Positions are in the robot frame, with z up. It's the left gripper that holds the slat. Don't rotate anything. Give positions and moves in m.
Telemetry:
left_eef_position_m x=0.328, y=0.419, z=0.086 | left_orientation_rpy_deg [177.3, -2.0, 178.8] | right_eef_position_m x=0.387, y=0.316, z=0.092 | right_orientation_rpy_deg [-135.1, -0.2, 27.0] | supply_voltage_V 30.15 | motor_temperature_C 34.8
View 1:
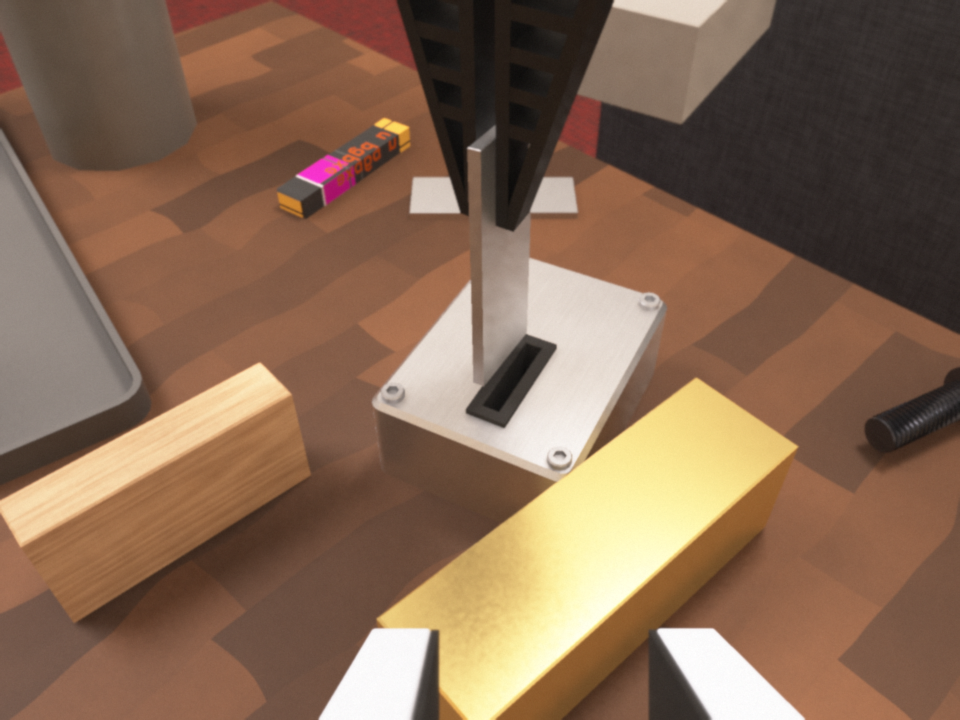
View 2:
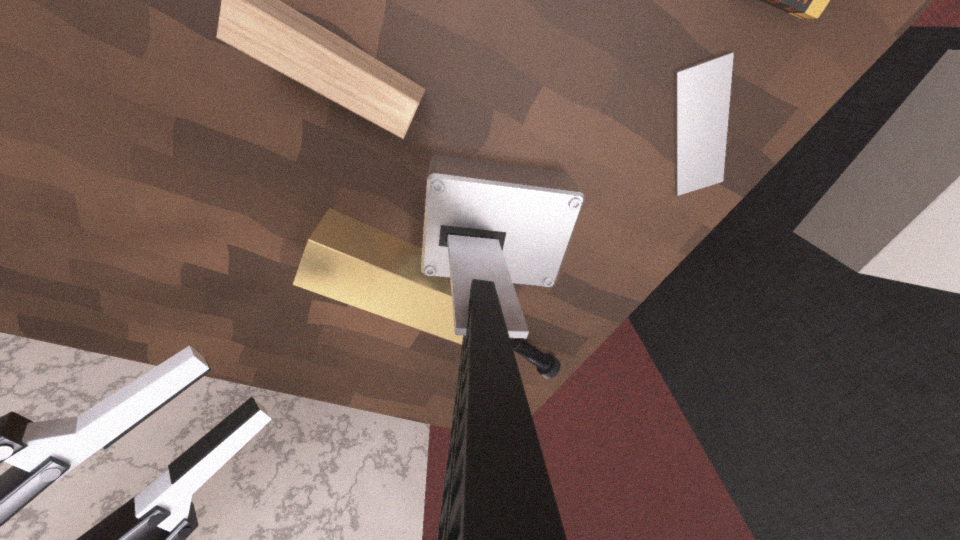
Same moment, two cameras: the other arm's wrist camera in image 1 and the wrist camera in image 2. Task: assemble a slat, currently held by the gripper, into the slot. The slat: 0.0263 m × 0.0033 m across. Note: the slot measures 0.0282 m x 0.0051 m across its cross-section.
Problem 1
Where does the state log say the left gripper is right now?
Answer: x=0.328, y=0.419, z=0.086
